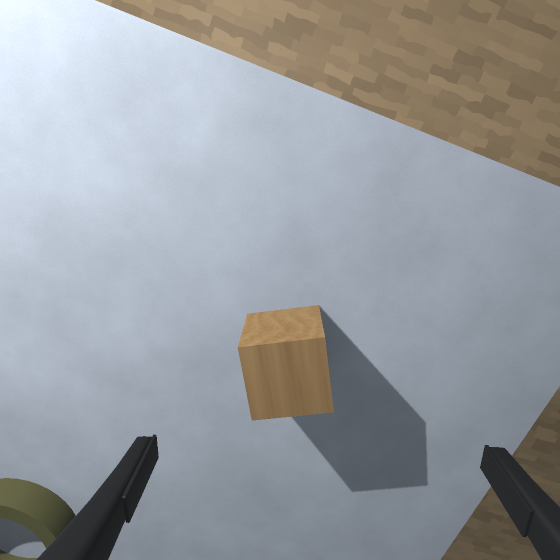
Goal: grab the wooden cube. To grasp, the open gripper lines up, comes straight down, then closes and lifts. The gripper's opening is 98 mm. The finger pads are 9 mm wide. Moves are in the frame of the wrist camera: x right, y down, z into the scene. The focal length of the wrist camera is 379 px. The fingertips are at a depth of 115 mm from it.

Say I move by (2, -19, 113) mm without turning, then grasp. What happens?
It's held firmly, and lifts cleanly.

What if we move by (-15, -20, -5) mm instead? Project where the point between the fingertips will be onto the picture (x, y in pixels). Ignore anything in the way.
(268, 389)

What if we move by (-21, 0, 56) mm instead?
(259, 394)

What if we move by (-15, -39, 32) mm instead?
(271, 313)

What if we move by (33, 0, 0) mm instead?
(426, 450)
